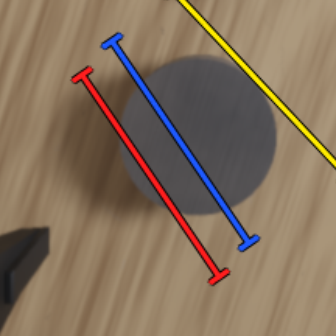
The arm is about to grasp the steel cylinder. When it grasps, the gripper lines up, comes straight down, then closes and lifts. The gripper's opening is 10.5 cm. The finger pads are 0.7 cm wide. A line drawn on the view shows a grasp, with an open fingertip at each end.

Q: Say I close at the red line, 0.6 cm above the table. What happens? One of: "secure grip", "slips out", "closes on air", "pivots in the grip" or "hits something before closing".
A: slips out
